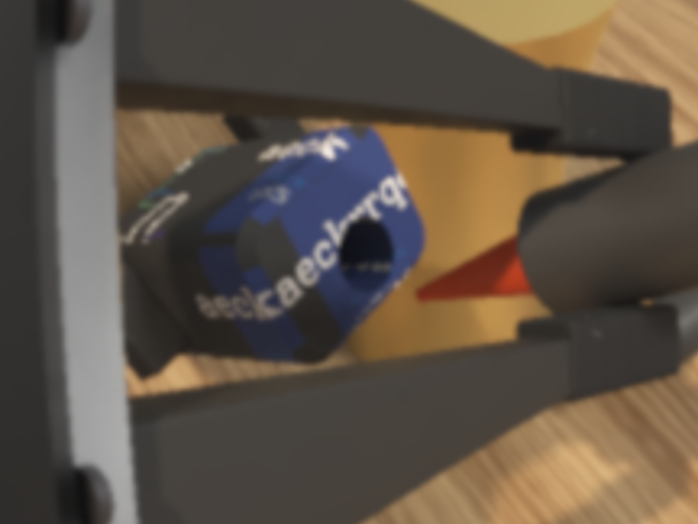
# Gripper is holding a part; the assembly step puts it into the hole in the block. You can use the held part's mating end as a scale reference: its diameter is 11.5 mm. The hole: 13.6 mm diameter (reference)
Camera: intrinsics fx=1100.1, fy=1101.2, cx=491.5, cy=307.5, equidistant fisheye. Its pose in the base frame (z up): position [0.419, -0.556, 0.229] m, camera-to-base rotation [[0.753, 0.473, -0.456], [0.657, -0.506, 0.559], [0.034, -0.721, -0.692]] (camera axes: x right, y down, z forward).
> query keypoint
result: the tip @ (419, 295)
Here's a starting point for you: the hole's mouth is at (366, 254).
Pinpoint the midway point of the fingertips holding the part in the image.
(650, 231)
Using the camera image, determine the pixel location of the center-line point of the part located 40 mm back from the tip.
(634, 232)
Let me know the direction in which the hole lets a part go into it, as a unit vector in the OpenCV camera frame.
[-0.77, -0.01, 0.64]
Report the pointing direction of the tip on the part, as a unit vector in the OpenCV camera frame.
[-0.80, 0.22, 0.56]
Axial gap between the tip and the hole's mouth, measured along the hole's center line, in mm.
16.9 mm
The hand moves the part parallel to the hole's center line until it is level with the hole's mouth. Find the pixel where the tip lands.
(348, 294)
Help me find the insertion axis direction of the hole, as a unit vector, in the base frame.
[-0.88, -0.14, -0.46]
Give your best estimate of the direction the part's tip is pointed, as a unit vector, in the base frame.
[-0.76, -0.32, -0.57]
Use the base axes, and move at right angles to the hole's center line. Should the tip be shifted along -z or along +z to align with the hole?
+z
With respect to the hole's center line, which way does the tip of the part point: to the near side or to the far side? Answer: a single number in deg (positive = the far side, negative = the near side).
-4.9
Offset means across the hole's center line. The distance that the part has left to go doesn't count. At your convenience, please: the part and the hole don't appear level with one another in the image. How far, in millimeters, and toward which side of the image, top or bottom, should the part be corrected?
Toward the top, 6.9 mm
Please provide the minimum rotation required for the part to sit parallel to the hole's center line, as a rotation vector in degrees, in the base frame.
[4, 9, -10]
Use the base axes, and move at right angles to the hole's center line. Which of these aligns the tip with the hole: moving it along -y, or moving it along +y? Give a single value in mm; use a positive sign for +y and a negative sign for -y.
7.3
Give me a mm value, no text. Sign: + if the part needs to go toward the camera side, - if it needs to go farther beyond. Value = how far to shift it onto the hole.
-4.5
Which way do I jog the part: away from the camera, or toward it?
away
